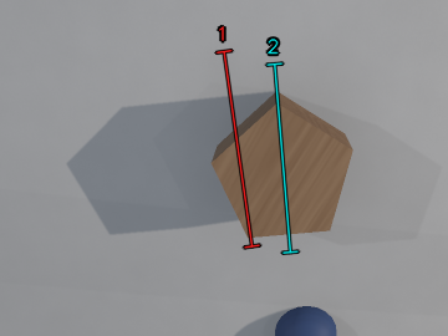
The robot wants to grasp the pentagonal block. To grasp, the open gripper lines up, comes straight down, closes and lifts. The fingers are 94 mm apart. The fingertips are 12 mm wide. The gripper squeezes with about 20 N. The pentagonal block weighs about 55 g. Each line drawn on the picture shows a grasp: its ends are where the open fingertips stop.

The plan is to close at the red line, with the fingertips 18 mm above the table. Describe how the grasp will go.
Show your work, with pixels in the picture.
Open fingertips: (224, 51) and (252, 246)
Way in: clear.
The fingers overlap it by 15 mm from their tips.
Width at the pads: 48 mm
Once gripped, the pads press on it about 20° from head-on.
Weight: about 55 g
Center of mass: (283, 169), 21 mm horizontally from the middle of where it's gripped
The pads can hold that.
Answer: It's held firmly, and lifts cleanly.
